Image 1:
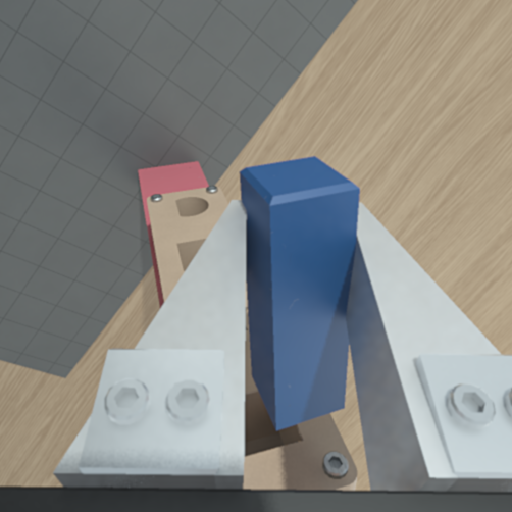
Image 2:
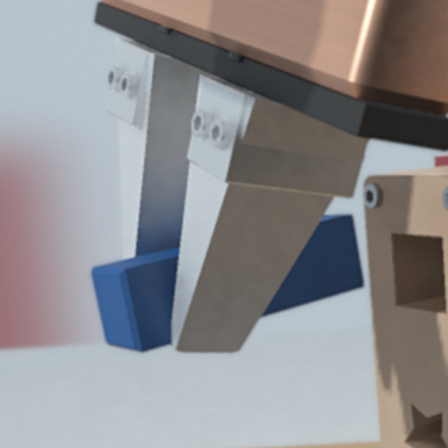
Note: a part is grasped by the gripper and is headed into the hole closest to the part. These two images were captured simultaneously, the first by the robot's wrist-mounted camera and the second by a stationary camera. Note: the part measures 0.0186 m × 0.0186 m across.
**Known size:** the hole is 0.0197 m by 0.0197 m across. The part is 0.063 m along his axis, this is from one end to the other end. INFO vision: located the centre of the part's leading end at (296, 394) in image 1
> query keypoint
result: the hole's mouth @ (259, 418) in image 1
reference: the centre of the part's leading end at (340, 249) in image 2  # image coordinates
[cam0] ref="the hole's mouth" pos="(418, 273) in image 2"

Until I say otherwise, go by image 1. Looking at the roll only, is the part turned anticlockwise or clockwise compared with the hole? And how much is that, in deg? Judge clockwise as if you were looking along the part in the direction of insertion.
3.3 degrees anticlockwise

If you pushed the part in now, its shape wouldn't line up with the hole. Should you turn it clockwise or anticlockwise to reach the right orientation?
Turn it clockwise.

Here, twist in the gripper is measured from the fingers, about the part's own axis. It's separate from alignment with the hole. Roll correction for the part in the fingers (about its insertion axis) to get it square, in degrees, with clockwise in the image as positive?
18.3°

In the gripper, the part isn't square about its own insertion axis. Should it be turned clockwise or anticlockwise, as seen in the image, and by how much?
clockwise, 18.3°

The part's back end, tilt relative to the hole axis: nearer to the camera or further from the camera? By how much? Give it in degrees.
4.1 degrees further

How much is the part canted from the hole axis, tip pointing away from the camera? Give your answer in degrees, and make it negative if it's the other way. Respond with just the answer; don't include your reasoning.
-4.1

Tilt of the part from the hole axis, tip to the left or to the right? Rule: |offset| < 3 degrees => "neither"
neither

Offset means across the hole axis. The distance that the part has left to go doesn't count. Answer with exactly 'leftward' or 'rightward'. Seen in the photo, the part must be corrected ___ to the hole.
leftward

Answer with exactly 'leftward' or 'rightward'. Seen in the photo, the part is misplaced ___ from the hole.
rightward

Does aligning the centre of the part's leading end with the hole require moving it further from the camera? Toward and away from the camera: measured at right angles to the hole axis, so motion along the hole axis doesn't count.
Yes

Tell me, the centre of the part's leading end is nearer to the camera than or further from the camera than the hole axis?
Nearer
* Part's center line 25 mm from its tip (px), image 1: (296, 321)
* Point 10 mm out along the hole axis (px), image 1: (258, 397)
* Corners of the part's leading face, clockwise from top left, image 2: (316, 218), (353, 217), (364, 281), (327, 279)
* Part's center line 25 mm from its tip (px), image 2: (257, 271)
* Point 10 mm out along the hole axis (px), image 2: (388, 279)
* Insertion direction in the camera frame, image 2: [0.83, -0.17, 0.54]
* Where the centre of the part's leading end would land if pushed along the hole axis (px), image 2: (396, 239)
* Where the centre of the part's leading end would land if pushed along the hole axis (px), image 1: (294, 436)

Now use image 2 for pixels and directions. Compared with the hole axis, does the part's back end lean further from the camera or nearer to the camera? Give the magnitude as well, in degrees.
1.0 degrees further
